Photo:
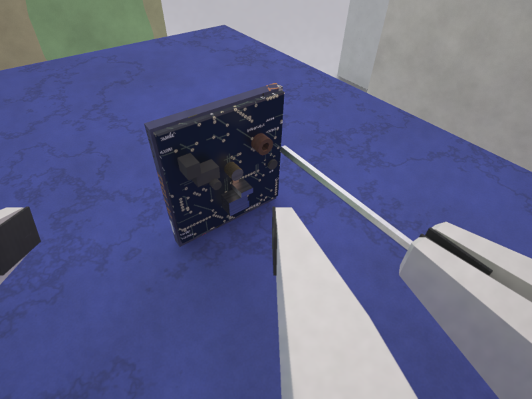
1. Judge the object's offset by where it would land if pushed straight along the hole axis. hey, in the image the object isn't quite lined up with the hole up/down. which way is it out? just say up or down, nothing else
up
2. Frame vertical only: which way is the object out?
Toward the top
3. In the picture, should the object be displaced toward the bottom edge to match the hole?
Yes
